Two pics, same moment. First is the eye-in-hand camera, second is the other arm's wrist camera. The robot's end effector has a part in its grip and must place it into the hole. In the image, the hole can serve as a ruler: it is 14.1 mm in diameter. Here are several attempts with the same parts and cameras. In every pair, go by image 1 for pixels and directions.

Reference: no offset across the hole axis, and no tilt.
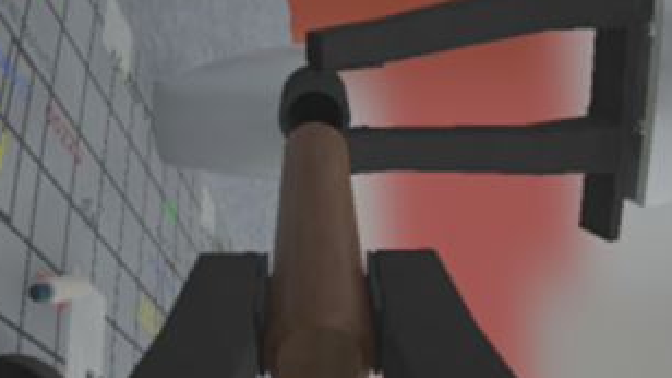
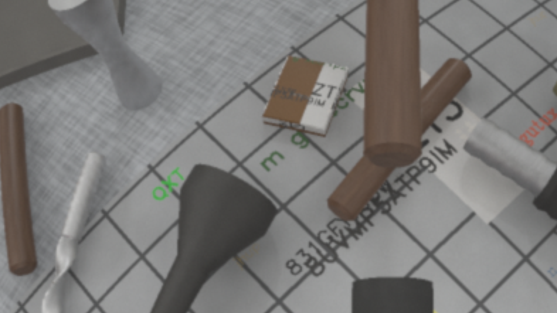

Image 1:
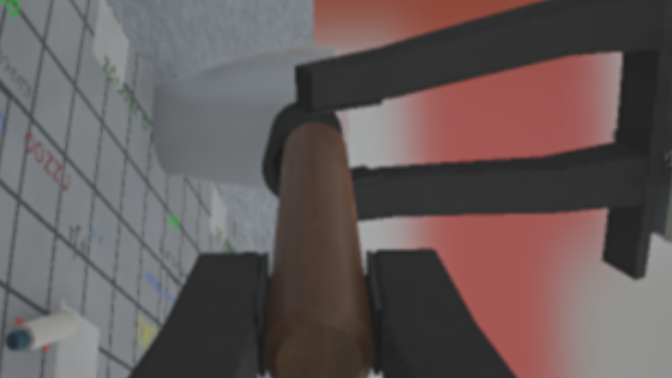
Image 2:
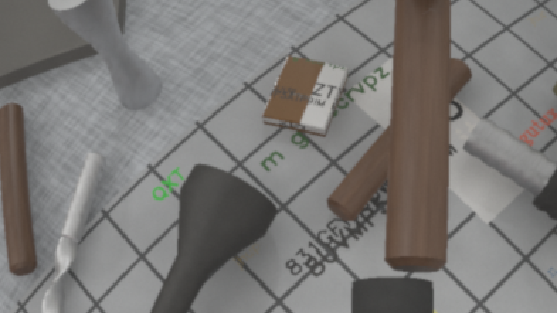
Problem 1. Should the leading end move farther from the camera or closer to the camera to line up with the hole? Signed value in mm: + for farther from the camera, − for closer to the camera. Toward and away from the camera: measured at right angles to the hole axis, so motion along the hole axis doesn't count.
5.5
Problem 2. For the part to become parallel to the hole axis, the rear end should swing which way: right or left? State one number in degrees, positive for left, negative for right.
2
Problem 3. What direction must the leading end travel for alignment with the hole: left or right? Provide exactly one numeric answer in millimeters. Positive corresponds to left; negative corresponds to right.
2.4
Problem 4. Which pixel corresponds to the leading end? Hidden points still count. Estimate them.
[315, 151]
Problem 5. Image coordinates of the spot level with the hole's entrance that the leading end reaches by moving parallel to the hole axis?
[315, 147]

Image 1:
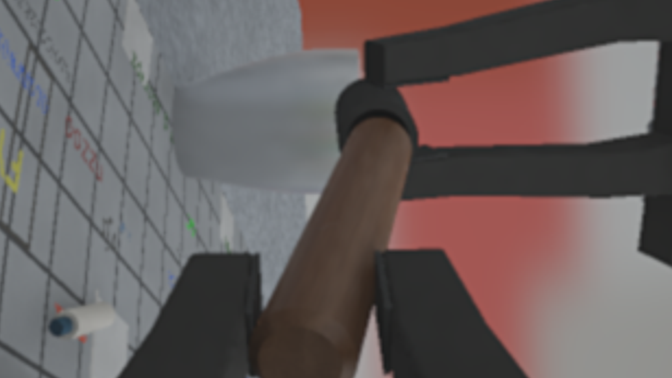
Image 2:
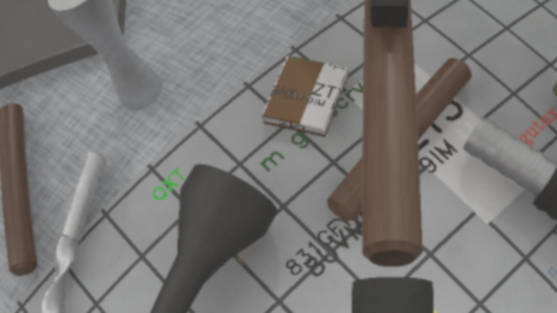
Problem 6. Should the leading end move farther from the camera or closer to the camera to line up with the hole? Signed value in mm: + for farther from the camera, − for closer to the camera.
0.0
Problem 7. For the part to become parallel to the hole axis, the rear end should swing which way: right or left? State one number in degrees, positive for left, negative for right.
-10
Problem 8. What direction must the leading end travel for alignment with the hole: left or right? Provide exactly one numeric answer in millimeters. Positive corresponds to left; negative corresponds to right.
0.0
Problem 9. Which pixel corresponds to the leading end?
[380, 146]
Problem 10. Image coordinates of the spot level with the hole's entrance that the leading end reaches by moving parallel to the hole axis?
[378, 139]

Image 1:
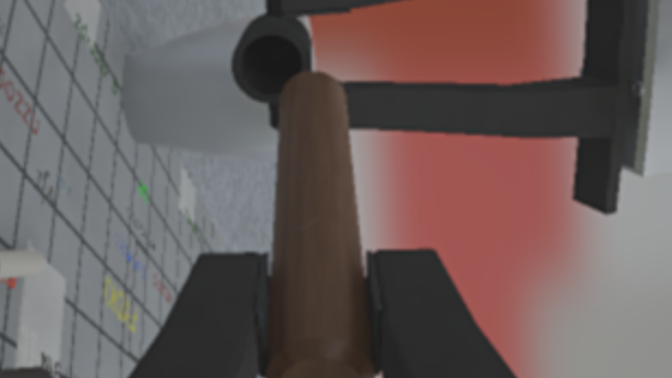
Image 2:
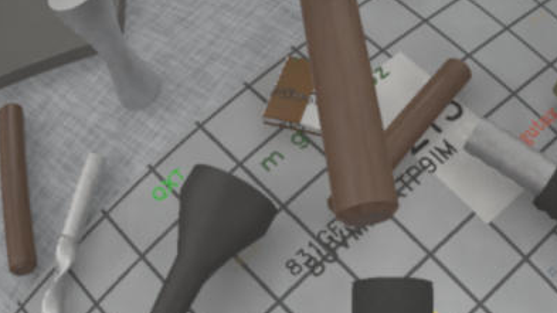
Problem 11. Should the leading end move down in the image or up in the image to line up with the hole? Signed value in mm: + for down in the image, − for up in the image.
-4.9
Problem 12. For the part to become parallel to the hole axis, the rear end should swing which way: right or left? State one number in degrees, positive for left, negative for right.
0
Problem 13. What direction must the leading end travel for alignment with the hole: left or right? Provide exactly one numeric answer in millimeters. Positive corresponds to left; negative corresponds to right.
9.3
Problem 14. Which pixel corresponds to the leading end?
[312, 97]
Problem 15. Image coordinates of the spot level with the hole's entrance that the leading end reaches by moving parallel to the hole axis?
[312, 85]

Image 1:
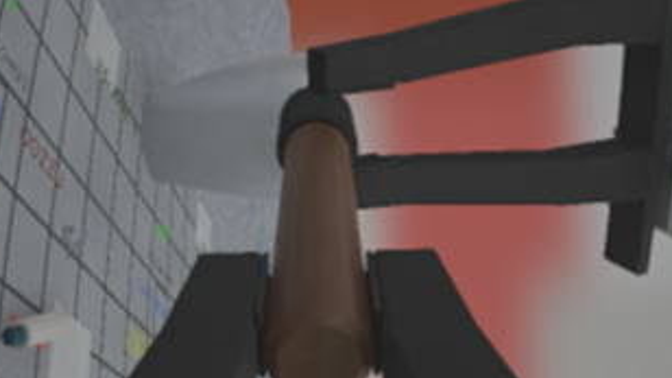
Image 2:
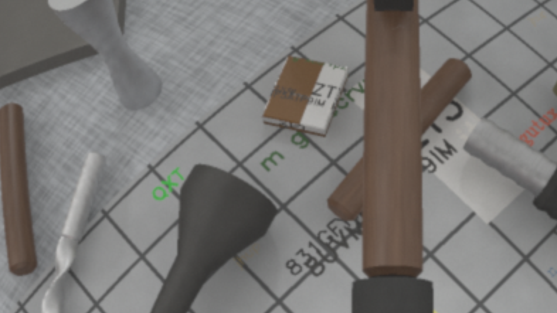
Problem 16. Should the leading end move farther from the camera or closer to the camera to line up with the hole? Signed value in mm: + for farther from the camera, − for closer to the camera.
0.0
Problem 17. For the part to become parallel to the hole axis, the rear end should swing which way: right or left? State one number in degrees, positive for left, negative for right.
0
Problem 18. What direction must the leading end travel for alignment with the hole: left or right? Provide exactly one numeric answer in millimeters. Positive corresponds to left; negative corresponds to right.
-0.1
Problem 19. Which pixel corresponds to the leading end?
[317, 150]
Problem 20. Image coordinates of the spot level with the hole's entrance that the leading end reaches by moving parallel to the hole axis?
[317, 149]
